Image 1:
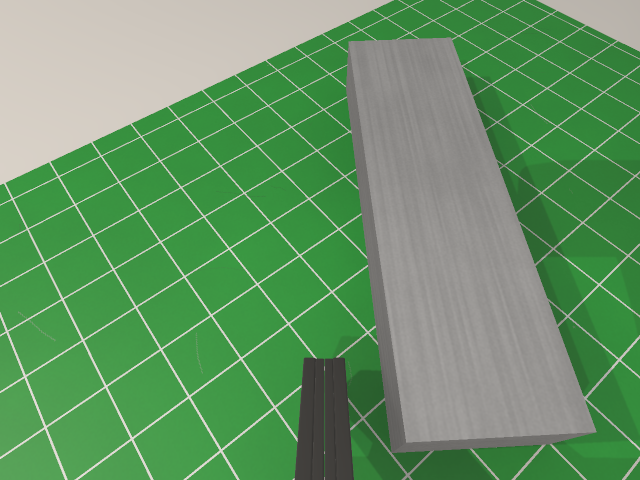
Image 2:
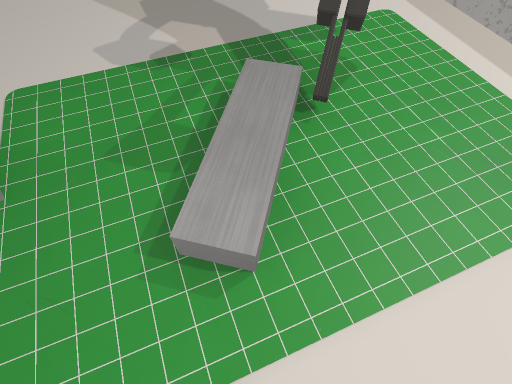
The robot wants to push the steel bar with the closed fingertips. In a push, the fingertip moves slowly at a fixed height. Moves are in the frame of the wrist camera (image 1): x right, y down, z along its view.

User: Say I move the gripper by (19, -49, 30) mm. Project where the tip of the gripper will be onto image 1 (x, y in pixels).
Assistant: (377, 206)

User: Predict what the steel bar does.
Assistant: It slides along with almost no turn.

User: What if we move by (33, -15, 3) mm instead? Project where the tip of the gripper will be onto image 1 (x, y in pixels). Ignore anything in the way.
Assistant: (444, 320)
